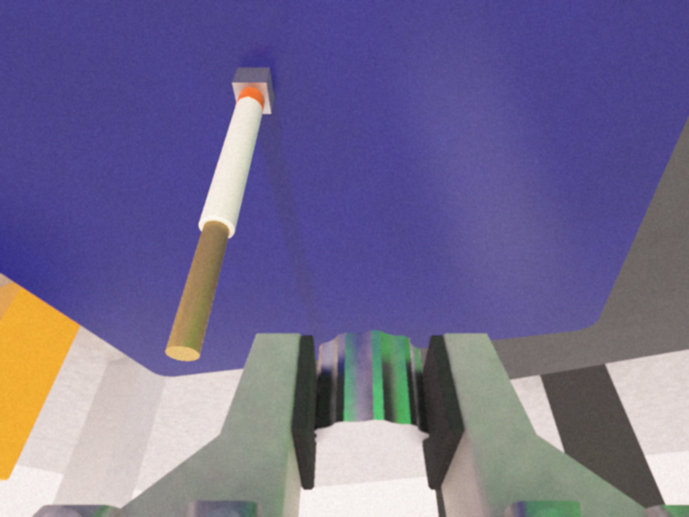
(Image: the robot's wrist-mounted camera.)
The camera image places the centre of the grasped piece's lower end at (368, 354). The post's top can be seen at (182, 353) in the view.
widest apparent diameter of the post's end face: 35 px
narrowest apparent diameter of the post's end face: 14 px
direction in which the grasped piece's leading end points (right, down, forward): [0.02, -0.78, 0.62]
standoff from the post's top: 13 mm
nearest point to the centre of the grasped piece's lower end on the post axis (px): (167, 409)
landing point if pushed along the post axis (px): (365, 290)
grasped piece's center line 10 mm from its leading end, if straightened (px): (371, 415)

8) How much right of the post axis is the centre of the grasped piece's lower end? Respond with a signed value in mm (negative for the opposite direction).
36

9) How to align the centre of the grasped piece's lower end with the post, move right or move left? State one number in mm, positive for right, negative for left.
-36

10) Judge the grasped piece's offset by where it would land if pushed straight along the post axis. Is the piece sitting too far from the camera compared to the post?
No

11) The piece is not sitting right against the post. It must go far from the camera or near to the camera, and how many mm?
Far from the camera, by 36 mm.
